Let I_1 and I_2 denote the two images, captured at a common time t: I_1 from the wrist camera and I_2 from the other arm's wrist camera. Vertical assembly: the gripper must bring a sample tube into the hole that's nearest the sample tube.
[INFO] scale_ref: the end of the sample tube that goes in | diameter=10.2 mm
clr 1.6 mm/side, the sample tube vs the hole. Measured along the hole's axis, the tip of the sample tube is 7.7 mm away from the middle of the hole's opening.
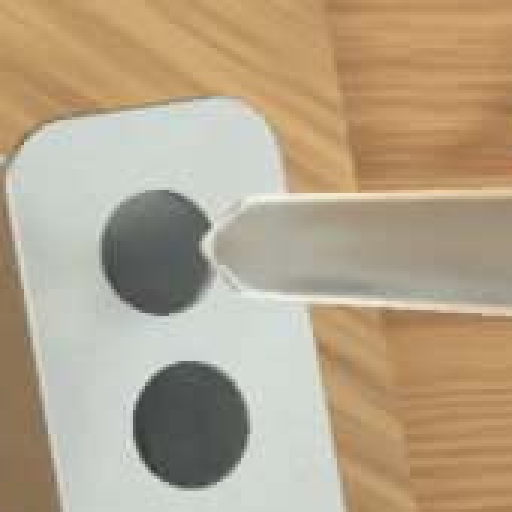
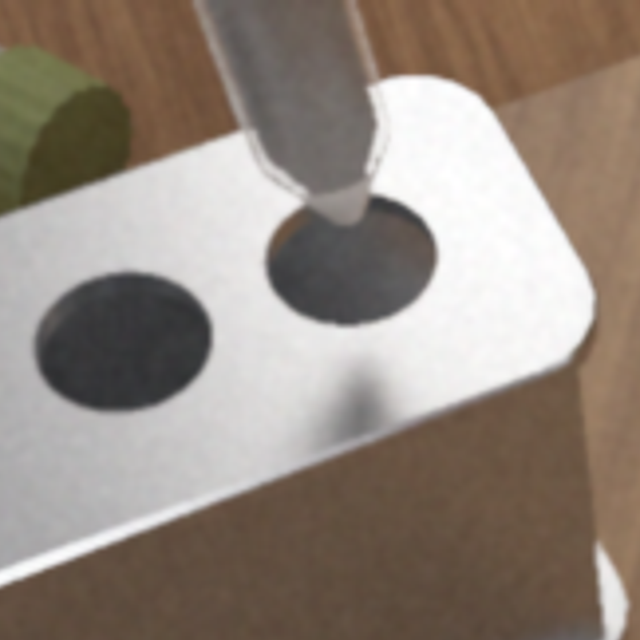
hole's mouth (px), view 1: (160, 252)
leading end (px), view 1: (211, 245)
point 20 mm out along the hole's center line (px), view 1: (242, 236)
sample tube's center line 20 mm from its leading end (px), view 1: (321, 248)
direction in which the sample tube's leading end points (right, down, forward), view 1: [-0.38, 0.00, 0.92]
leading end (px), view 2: (346, 210)
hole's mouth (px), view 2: (351, 257)
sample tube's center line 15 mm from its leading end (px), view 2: (302, 81)
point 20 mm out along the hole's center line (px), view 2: (313, 65)
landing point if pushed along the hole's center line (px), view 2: (360, 281)
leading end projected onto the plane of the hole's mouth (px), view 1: (180, 251)
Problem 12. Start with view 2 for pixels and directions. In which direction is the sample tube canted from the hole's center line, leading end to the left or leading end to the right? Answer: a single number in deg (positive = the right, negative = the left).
+5
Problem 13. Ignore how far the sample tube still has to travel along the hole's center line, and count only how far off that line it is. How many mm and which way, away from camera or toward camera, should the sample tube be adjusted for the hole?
2.4 mm away from the camera.
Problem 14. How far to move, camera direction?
2.4 mm away from the camera.
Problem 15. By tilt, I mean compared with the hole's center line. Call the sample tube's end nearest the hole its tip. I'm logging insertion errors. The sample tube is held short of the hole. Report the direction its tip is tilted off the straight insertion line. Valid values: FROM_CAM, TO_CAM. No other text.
FROM_CAM
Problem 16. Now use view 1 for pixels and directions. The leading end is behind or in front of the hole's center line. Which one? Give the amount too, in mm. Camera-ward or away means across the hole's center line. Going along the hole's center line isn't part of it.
2.3 mm behind
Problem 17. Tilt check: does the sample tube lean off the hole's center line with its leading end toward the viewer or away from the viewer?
toward
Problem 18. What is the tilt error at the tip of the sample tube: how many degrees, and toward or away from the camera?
5° toward the camera
